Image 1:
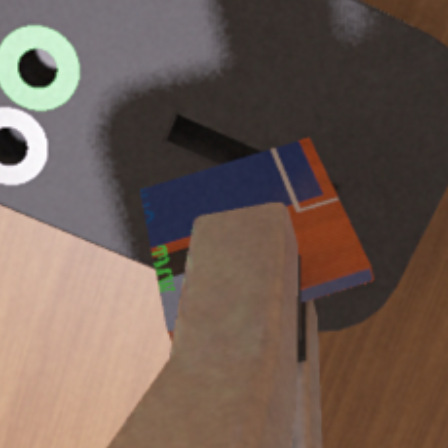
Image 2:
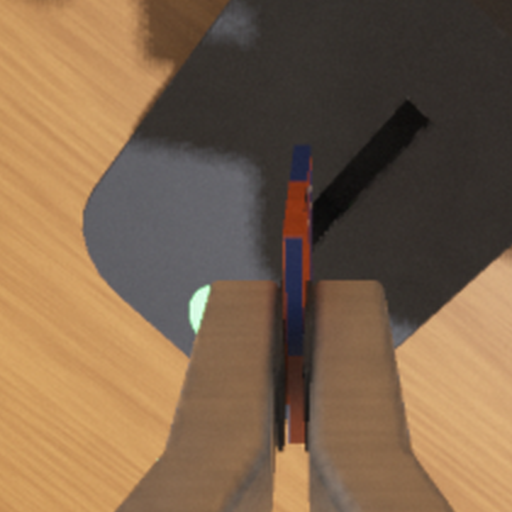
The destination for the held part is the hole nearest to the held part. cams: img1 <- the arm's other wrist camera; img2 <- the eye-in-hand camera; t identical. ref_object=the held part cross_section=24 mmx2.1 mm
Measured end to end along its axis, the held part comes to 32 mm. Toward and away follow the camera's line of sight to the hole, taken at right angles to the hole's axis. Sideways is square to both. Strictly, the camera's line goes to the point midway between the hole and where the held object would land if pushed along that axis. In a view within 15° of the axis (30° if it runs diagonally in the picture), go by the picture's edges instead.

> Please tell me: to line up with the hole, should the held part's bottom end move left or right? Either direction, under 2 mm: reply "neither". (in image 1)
right

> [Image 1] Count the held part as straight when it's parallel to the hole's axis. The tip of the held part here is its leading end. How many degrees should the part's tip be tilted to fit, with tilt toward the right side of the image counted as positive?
10°

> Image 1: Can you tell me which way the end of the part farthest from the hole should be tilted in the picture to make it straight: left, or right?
Left

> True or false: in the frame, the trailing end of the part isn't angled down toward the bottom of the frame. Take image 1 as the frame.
False

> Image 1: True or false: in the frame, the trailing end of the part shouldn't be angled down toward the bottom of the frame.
True

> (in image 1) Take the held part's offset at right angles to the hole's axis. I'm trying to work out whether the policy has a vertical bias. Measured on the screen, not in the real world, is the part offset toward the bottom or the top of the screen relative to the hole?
Top

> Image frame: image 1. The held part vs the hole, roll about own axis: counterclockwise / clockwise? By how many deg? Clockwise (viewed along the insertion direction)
counterclockwise, 40°

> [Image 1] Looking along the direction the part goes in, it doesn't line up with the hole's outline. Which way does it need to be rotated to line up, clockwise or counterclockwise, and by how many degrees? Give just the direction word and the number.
clockwise 40

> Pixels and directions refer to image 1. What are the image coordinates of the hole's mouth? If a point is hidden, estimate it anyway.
(253, 164)

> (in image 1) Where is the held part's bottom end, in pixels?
(226, 169)

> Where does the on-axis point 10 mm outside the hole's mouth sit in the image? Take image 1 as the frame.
(253, 178)

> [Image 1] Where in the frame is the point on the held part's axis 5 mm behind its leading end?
(232, 187)

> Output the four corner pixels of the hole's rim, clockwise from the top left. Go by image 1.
(177, 114), (339, 186), (327, 212), (165, 141)

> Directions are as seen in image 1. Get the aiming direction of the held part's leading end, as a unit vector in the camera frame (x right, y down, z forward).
[-0.21, -0.59, 0.78]

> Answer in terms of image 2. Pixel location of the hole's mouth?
(357, 177)

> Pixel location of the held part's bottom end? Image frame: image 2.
(304, 235)

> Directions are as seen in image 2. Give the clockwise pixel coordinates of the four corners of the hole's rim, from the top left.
(406, 100), (430, 123), (313, 247), (290, 226)

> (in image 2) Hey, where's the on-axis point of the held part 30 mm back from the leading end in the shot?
(296, 337)

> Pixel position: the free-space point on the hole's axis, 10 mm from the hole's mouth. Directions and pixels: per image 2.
(332, 206)

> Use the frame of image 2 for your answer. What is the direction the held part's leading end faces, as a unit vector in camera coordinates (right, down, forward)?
[0.00, -0.46, 0.89]

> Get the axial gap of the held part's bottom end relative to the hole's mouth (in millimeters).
13.1 mm

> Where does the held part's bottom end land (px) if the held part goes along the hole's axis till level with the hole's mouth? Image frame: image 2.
(338, 195)

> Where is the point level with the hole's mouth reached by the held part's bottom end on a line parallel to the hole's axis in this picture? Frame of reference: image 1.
(228, 151)

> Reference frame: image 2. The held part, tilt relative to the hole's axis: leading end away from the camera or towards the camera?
away

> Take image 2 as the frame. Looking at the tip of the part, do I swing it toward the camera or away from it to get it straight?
Toward

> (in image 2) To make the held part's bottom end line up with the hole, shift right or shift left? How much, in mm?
right, 0.4 mm
